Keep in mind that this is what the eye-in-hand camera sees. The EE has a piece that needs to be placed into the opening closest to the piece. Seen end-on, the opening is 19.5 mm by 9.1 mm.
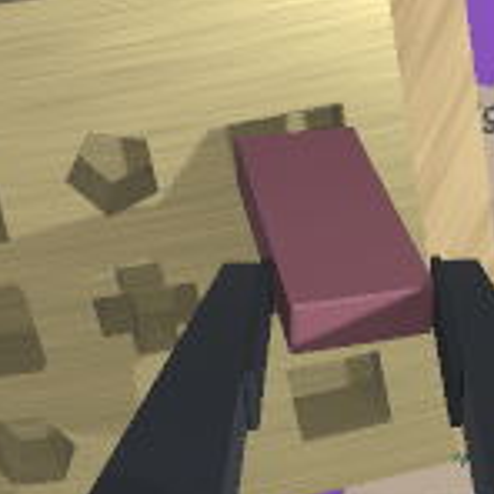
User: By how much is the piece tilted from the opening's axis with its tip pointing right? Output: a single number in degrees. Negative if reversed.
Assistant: 0

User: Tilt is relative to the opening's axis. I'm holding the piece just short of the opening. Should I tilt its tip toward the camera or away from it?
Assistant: Away from the camera.

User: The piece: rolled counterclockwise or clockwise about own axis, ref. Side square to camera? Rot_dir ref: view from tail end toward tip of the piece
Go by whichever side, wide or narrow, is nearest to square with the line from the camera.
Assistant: clockwise

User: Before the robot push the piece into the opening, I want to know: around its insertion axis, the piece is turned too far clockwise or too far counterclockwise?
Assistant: Too far clockwise

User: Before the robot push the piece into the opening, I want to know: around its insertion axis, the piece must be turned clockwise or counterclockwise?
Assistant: Counterclockwise
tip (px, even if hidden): [294, 153]
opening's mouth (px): [288, 141]
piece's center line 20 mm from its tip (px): [322, 224]
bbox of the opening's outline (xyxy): [227, 105, 348, 175]
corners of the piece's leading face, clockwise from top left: [238, 137], [348, 127], [347, 166], [239, 177]
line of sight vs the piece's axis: 35°
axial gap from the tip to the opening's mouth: 8.2 mm
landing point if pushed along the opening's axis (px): [287, 135]
